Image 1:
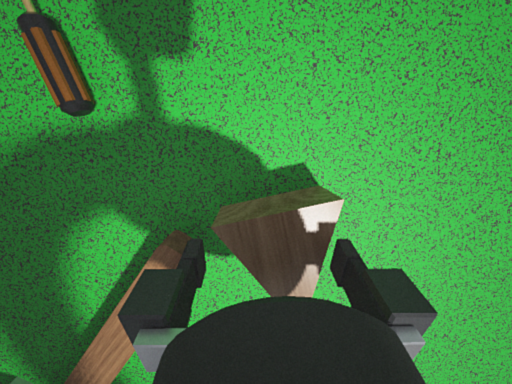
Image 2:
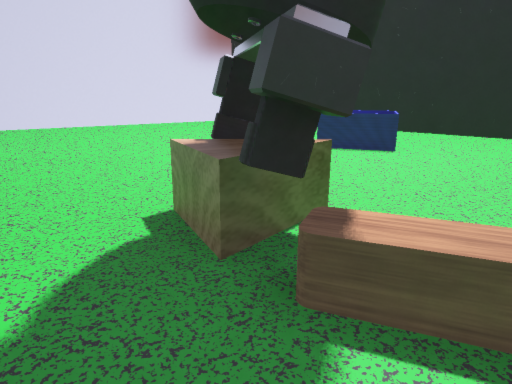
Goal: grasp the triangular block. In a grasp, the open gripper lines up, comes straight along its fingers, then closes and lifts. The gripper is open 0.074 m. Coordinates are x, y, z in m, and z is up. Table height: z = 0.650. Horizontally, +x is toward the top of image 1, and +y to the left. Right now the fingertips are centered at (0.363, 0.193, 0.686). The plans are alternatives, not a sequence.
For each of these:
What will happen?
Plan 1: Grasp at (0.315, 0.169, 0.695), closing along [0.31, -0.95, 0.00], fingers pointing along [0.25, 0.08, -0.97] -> The fingers miss it, and close on air.
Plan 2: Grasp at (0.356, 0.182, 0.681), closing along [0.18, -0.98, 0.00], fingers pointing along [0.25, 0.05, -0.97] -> It's held firmly, and lifts cleanly.
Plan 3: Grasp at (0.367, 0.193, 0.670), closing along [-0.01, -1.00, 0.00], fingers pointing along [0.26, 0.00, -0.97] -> It's held firmly, and lifts cleanly.
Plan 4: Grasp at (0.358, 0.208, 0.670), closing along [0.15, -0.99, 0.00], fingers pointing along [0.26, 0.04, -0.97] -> A finger hits the triangular block on the way in.
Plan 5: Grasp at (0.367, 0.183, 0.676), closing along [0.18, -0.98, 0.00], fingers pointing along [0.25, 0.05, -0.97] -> It's held firmly, and lifts cleanly.
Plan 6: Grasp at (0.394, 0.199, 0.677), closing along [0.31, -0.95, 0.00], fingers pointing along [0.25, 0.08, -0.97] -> A finger hits the triangular block on the way in.
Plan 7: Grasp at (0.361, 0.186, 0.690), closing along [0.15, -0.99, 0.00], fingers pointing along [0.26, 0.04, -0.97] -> It slips out of the fingers as they lift.
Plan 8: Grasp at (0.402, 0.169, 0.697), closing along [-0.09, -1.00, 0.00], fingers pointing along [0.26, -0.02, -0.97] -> The fingers miss it, and close on air.
